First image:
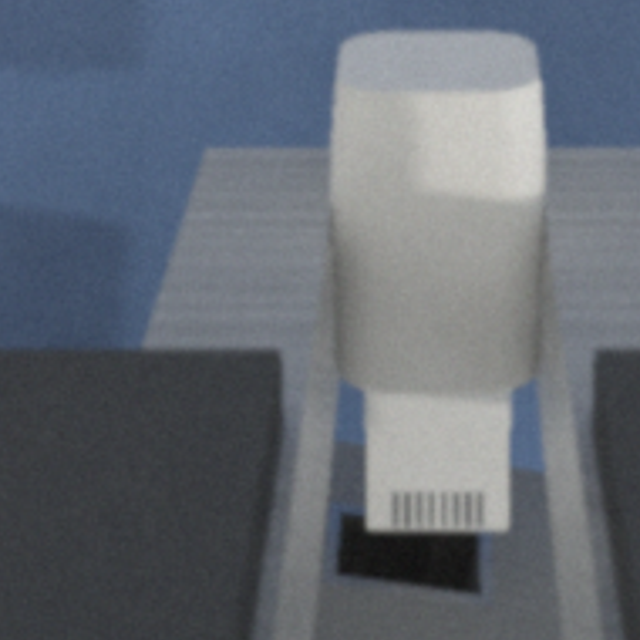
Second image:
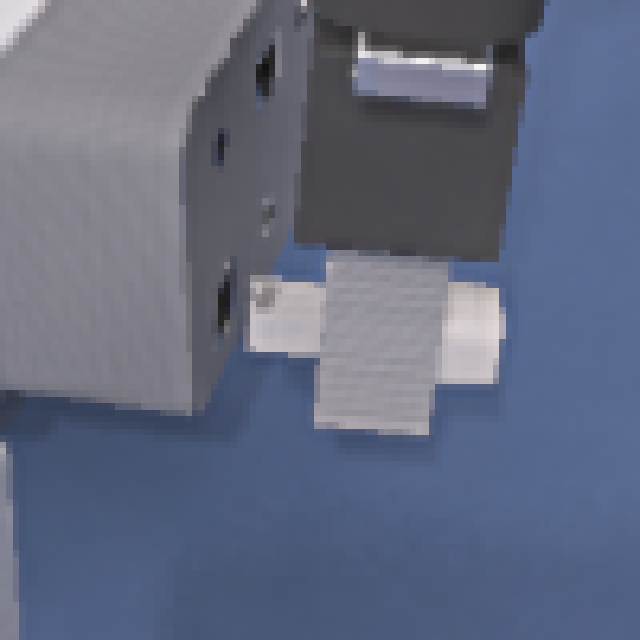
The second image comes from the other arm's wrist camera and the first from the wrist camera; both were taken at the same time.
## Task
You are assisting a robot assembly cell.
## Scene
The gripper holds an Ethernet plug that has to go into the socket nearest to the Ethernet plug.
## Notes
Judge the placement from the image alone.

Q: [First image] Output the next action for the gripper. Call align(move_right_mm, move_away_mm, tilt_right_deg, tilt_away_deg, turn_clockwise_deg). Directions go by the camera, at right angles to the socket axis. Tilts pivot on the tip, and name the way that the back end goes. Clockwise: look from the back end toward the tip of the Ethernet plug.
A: align(-1.5, -0.8, 11, -3, 0)

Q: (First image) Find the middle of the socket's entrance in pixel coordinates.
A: [409, 553]

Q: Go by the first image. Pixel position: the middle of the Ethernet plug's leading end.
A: [437, 506]

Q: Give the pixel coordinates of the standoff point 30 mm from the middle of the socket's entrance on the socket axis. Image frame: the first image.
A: [474, 260]

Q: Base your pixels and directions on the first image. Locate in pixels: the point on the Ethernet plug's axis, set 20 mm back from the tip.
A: [437, 297]

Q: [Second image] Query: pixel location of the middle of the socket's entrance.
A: [223, 301]

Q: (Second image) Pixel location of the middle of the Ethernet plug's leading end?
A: [250, 313]

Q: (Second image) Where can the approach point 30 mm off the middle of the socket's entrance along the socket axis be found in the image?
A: [401, 323]

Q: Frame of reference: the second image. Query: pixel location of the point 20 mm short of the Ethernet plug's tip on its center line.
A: [371, 324]

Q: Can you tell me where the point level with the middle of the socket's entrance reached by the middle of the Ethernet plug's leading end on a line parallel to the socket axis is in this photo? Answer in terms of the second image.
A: [221, 309]

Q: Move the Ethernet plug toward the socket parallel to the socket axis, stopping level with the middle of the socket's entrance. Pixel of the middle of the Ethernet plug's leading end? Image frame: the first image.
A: [427, 551]

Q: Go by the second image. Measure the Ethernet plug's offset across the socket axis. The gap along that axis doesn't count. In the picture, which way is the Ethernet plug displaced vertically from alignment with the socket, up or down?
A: Down

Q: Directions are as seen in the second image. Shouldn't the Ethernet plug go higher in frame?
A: Yes
